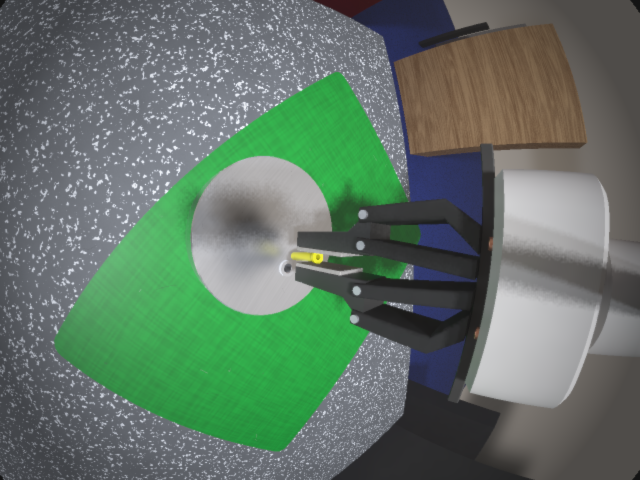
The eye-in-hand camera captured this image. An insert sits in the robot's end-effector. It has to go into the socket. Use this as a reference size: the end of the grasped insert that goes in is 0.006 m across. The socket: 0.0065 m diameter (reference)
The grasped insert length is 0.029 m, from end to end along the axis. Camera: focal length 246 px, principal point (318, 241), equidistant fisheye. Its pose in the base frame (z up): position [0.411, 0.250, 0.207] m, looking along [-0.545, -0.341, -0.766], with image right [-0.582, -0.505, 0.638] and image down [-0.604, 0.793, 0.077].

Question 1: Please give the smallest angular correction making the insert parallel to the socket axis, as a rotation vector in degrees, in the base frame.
[-2, -6, 0]
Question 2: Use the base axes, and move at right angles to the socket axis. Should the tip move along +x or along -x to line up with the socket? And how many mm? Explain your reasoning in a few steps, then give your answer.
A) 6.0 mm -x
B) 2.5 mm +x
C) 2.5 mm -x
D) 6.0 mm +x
Move toward the bottom of the picture ≈ 10.3 mm, along [-0.38, 0.93, 0.00]
Move to the far side ≈ 2.2 mm, along [-0.93, -0.38, 0.00]
x: 10.3 × -0.38 + 2.2 × -0.93 = -6.0 mm
Final answer: A
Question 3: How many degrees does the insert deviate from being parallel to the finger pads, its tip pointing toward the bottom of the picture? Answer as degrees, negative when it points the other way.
6
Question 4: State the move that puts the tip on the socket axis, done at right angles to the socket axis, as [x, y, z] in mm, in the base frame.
[-5.9, 8.7, 0.0]
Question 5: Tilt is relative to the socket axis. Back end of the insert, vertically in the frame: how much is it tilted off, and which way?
4°, up
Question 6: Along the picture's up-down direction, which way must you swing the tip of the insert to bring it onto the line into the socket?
Upward
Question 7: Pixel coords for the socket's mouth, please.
(288, 268)
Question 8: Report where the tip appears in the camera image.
(294, 255)
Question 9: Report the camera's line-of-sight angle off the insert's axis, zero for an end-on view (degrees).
31°
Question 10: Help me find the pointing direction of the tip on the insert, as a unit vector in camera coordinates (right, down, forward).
[-0.59, 0.02, 0.81]
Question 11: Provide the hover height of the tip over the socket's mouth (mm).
7.2 mm
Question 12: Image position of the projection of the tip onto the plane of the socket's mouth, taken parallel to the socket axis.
(289, 254)
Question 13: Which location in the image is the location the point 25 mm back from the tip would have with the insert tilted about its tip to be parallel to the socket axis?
(316, 260)
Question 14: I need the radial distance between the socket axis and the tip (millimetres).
10.5 mm
